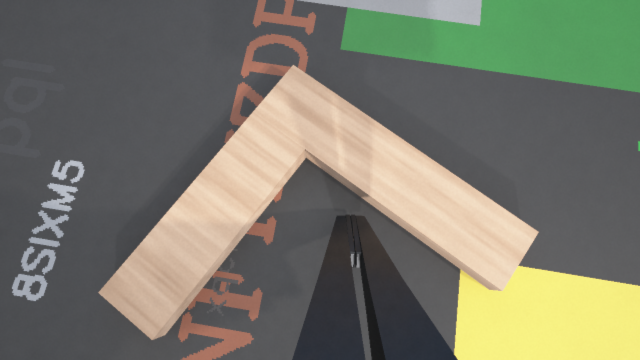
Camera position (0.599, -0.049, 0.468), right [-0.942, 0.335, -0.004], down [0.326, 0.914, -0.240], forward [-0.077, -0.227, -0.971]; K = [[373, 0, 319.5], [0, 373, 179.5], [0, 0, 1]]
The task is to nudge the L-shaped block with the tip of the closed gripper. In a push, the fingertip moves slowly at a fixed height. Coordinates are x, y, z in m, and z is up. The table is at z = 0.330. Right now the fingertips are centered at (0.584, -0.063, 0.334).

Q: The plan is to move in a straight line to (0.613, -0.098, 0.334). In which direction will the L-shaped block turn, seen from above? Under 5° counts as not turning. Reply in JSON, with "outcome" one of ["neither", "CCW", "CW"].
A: {"outcome": "neither"}
